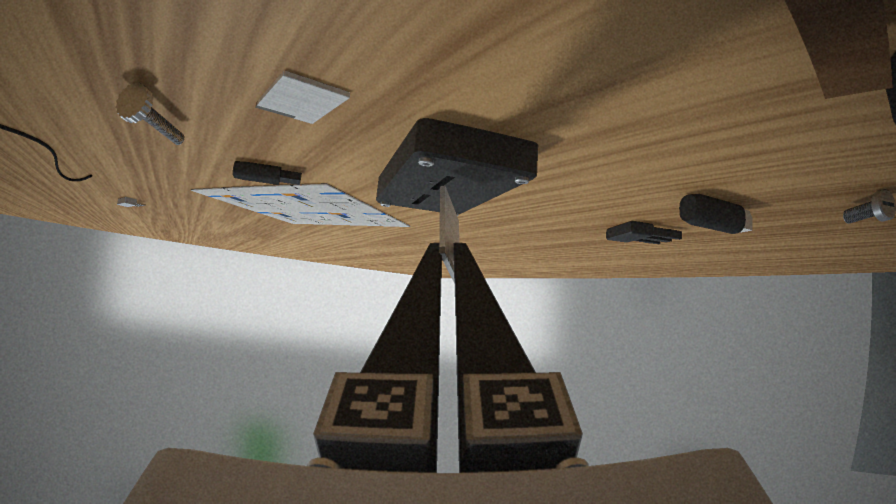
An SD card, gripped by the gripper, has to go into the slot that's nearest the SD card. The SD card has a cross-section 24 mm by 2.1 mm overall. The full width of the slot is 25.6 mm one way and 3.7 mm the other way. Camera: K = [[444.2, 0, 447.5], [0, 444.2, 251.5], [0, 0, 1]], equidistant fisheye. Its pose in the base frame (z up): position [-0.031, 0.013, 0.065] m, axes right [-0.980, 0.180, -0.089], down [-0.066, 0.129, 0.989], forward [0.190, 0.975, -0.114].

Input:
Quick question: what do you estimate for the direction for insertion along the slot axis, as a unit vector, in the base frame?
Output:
[0.00, 0.00, -1.00]
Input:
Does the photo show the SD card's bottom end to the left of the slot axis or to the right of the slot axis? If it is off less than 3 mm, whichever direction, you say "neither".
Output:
Right
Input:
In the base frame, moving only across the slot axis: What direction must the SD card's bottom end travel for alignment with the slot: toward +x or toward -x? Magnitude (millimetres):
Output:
+x, 5.4 mm
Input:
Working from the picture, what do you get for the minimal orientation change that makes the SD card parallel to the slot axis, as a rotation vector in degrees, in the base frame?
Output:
[-25, 10, 0]
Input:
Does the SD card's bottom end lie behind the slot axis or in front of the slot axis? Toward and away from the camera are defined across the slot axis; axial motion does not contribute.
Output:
In front
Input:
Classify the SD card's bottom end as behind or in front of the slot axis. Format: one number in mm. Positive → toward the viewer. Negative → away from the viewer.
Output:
5.7
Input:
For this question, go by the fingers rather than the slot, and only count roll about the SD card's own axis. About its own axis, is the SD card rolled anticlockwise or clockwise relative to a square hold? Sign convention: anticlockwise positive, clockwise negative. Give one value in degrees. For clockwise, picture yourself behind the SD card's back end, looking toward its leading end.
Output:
14
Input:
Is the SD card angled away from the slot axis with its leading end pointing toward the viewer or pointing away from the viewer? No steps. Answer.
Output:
Away
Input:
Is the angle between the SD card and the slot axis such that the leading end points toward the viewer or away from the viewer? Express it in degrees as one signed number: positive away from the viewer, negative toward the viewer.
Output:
27
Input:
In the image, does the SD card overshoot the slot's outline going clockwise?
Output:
No.
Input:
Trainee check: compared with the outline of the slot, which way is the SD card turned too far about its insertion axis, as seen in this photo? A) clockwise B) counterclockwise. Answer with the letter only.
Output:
B
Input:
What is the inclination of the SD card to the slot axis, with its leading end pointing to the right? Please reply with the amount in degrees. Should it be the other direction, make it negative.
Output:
-4
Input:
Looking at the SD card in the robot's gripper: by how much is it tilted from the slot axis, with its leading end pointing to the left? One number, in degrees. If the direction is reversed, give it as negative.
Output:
4
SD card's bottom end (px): [450, 204]
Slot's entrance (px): [441, 183]
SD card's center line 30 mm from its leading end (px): [450, 265]
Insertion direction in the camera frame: [0.09, -0.99, 0.11]
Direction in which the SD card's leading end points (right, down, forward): [0.00, -0.84, 0.55]
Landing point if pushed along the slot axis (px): [452, 180]
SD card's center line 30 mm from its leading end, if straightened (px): [443, 276]
